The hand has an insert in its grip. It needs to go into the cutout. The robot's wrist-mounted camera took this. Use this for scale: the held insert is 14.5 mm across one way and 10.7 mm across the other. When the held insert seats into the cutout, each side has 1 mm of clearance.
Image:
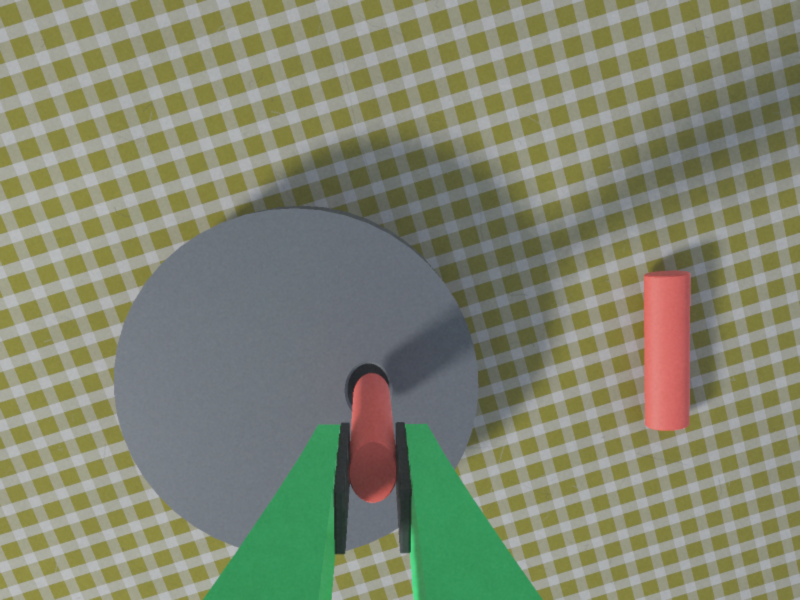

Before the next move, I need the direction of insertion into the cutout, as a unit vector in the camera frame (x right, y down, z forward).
[-0.05, -0.18, 0.98]
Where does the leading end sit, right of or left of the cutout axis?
Right
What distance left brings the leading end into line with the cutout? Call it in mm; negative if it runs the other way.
+0.9
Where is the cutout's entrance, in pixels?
(368, 390)
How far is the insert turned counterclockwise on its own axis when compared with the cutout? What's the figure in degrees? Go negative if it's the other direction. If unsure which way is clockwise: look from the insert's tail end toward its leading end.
0.0
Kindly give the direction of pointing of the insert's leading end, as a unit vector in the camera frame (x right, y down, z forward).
[-0.05, -0.17, 0.98]
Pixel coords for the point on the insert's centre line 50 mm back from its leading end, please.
(372, 469)
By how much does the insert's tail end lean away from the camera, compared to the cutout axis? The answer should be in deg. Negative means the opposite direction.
0.0
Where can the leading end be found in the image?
(371, 396)
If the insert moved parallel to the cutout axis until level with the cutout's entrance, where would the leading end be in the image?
(371, 390)
